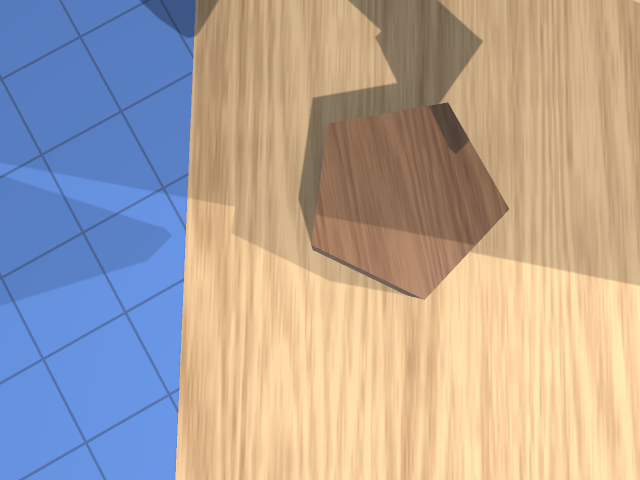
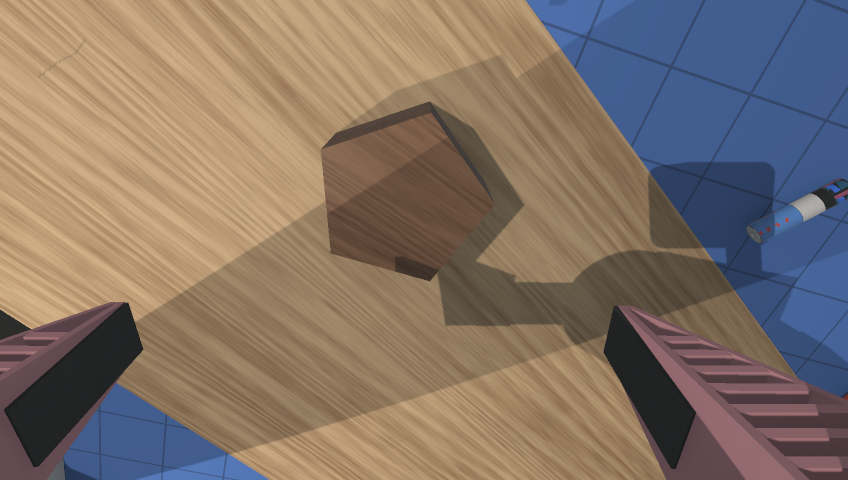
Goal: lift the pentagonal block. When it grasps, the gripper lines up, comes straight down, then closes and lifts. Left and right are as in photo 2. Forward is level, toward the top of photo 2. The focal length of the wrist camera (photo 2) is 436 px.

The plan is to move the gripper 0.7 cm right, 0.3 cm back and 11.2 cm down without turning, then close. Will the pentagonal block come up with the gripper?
Yes.

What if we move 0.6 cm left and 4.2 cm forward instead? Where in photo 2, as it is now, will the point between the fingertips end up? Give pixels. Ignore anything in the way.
(326, 131)

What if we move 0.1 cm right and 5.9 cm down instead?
(395, 223)

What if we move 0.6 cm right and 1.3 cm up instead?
(395, 369)

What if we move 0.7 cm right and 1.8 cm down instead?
(406, 284)

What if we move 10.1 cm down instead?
(397, 186)

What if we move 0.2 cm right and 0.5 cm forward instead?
(380, 307)

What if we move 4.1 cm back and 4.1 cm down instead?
(391, 354)
